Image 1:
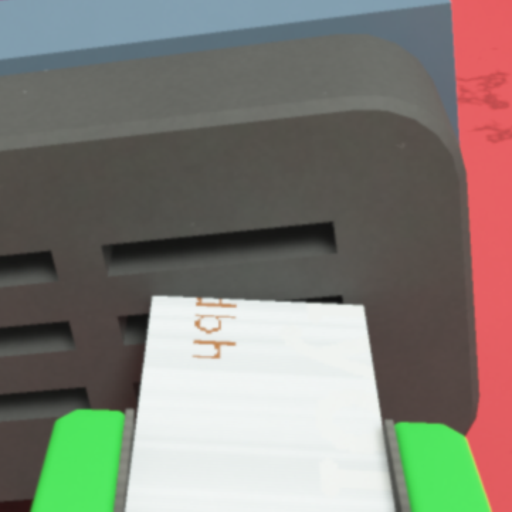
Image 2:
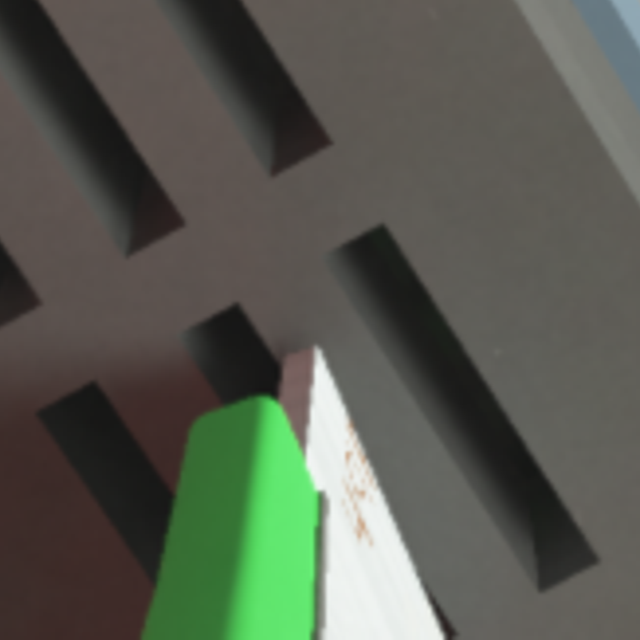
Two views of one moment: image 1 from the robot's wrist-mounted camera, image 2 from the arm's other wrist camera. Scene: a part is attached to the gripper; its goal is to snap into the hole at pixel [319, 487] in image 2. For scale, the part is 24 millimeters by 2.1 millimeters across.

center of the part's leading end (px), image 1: [256, 306]
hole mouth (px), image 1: [230, 320]
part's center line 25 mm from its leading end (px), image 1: [259, 493]
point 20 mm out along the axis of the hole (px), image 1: [231, 460]
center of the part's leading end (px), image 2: [374, 518]
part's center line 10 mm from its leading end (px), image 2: [370, 616]
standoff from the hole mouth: 0 mm
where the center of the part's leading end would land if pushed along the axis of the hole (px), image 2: [374, 514]
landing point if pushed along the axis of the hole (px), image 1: [256, 304]

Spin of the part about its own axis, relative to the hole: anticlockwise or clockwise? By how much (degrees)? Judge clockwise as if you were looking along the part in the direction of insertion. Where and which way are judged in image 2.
clockwise, 9.2 degrees

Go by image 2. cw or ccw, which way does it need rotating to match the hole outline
ccw

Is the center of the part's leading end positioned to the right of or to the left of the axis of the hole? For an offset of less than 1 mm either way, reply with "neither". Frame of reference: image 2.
right

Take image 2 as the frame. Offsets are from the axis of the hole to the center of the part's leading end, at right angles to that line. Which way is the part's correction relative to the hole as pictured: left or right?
Left

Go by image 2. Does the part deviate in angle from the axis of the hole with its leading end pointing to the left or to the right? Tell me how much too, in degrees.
right, 1.4 degrees

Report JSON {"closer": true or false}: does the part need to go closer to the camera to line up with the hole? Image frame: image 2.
{"closer": true}

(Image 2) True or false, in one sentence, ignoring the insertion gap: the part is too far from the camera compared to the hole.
True, it is too far from the camera.
